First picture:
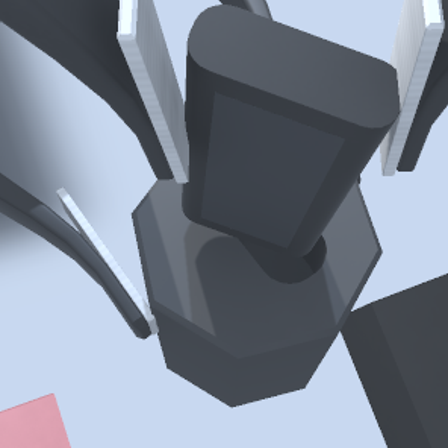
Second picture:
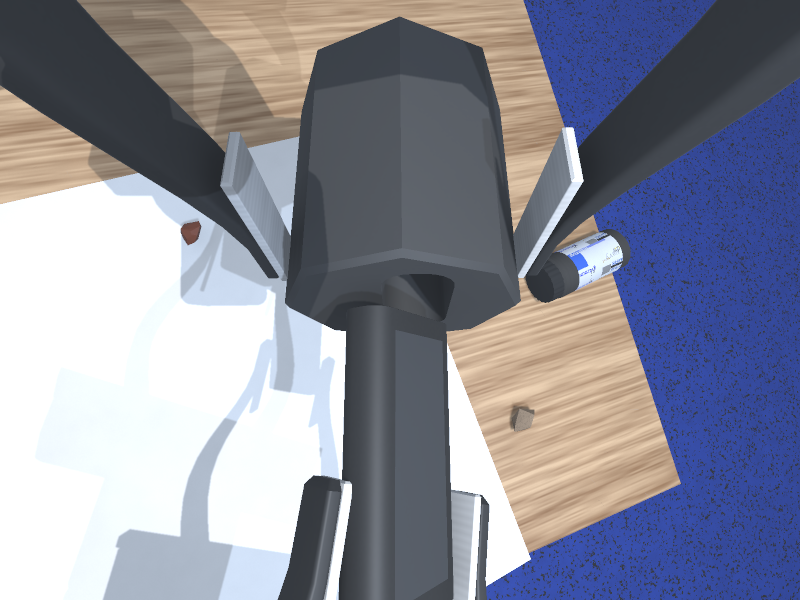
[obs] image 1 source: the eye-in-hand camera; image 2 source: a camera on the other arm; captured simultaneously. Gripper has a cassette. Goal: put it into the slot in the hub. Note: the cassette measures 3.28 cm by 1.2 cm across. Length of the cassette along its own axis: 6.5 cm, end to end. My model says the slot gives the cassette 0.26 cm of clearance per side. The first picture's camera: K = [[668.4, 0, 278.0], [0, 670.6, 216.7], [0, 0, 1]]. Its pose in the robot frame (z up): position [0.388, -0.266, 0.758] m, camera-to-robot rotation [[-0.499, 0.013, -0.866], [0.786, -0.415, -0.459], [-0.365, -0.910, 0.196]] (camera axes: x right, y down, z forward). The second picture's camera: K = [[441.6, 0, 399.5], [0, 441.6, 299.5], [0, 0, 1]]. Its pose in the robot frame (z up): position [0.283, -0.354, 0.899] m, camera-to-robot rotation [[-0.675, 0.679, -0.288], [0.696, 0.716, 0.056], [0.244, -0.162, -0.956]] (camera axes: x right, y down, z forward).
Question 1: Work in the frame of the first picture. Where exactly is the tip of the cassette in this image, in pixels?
x=250, y=217
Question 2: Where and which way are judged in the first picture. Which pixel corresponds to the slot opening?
x=263, y=215
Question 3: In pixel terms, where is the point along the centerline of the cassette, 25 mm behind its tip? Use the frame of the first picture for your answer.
x=263, y=174
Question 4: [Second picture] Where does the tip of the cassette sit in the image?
x=400, y=318
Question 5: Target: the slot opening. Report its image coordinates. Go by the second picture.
x=416, y=303
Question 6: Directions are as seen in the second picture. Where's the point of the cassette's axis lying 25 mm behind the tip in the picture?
x=400, y=421
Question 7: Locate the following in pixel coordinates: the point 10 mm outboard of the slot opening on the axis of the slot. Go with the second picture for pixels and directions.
x=417, y=341
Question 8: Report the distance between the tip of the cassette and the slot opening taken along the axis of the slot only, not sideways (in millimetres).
4.0
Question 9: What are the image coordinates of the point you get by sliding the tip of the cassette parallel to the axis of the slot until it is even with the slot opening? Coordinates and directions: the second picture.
x=400, y=303
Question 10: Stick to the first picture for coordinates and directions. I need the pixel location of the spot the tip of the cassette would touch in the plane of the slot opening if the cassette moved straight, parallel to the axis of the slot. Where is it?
x=249, y=224
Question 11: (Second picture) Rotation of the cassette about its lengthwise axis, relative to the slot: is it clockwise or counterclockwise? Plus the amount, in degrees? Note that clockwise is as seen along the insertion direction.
35° counterclockwise
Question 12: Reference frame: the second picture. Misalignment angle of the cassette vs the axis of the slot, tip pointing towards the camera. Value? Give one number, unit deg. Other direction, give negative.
6
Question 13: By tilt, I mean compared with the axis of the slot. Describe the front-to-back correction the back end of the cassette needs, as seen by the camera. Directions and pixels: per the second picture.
Leaning toward the camera
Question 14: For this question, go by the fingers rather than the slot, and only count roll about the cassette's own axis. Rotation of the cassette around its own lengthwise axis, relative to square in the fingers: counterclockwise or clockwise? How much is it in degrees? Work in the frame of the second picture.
19° clockwise
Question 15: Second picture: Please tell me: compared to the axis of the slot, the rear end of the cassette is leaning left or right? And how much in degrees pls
1° left
